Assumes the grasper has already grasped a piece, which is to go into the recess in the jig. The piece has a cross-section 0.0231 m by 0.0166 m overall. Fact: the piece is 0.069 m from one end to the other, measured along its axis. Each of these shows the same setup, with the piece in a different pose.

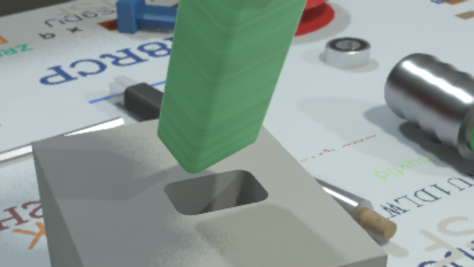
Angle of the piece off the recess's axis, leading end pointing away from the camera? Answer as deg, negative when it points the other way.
29
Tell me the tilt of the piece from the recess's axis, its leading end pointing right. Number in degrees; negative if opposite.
-10
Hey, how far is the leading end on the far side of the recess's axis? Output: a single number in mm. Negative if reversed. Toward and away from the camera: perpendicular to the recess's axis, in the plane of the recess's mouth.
0
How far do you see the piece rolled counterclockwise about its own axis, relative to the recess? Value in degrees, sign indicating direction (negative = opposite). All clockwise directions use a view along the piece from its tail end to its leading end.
19
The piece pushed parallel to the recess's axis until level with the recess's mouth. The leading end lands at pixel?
(208,191)
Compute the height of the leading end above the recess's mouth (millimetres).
16

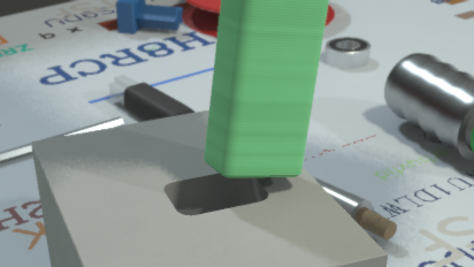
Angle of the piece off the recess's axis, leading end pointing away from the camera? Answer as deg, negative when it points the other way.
-12
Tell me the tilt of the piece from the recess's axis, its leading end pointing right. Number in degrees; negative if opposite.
-7
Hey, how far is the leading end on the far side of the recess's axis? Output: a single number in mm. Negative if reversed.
3
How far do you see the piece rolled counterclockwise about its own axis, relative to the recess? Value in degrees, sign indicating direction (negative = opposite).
2
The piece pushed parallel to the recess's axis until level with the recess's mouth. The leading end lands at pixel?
(251,186)
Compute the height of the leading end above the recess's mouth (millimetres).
5

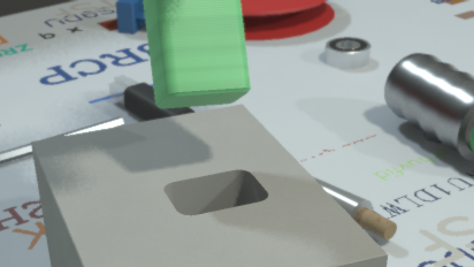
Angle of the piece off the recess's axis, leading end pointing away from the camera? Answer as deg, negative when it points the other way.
-34
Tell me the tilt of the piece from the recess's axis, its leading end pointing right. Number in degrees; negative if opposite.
5
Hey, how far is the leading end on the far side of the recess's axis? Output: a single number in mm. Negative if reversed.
14
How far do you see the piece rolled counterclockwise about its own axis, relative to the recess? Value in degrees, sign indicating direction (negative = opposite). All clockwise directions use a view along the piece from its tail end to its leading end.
0
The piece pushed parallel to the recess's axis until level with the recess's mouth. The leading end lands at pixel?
(204,168)
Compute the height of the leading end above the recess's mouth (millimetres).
20

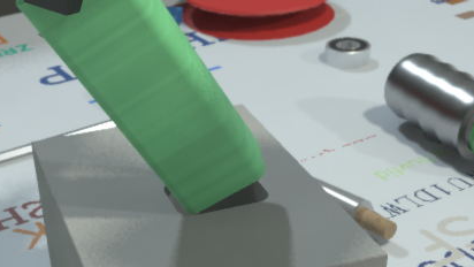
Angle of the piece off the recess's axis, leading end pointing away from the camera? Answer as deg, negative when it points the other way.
12
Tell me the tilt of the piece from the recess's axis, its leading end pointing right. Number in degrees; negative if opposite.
29
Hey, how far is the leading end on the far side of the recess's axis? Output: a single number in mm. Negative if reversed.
-5
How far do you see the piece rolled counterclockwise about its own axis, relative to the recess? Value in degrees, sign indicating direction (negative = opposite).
-15
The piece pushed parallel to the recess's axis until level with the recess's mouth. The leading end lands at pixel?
(224,200)
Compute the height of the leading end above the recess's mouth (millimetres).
6

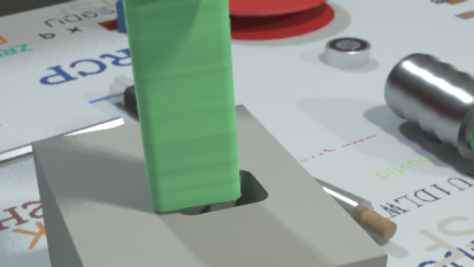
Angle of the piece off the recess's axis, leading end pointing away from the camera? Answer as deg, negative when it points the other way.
-1
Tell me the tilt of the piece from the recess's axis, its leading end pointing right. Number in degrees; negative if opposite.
3
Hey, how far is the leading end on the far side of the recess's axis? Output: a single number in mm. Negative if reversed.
-2
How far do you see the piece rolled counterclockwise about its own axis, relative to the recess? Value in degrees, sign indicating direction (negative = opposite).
-10
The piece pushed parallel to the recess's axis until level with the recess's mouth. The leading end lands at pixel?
(194,196)
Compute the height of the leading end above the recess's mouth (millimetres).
1

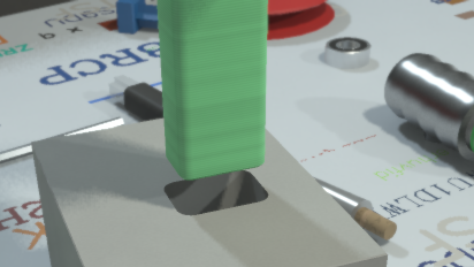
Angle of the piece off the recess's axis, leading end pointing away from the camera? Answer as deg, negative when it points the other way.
0
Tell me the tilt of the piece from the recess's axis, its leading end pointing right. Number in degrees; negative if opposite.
0
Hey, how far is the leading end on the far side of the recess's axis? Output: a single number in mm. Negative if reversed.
0
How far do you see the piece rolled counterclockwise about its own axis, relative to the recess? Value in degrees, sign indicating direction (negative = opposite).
0
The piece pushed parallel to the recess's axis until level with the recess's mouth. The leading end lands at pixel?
(215,191)
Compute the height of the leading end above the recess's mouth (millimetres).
9

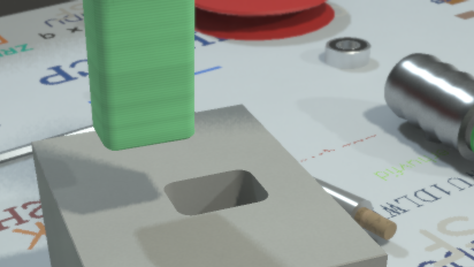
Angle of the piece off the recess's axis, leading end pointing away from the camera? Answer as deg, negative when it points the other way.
1
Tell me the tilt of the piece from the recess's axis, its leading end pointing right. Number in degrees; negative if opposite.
-2
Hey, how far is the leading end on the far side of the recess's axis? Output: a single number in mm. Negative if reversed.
-3
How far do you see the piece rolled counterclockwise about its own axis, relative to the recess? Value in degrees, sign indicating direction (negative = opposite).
1
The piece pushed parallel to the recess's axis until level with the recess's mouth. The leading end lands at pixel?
(148,201)
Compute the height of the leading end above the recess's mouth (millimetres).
20

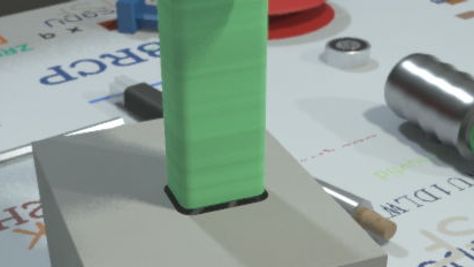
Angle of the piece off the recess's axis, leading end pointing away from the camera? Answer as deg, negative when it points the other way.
0
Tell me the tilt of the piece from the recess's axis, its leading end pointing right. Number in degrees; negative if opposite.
0
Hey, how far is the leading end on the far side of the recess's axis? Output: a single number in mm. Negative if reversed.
0
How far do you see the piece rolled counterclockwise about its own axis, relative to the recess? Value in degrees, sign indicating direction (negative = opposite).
0
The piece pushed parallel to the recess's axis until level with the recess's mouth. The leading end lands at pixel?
(215,191)
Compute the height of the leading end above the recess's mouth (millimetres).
1
